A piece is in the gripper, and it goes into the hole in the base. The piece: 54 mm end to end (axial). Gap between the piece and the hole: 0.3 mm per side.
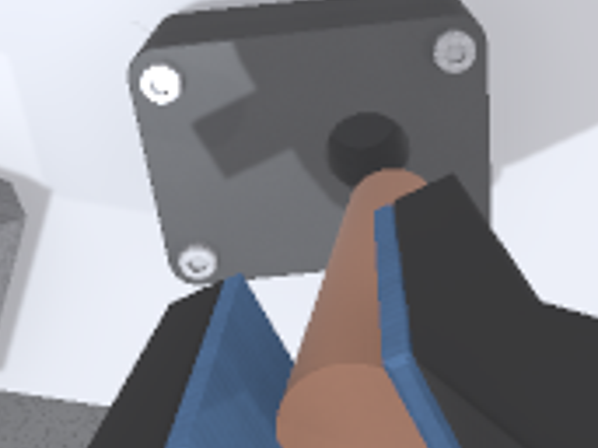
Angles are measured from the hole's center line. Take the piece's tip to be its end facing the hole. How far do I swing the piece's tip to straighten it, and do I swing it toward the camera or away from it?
7.7°, toward the camera
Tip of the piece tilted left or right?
Right
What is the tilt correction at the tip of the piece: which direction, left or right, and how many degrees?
Left, 7.1°
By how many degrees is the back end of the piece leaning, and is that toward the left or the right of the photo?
7.1°, toward the left.
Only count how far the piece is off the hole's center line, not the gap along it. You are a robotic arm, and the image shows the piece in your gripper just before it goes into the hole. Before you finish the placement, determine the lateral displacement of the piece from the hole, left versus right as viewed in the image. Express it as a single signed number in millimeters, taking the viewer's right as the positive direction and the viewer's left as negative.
+2 mm
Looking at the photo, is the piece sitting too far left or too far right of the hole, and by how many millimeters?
Too far right, 2 mm
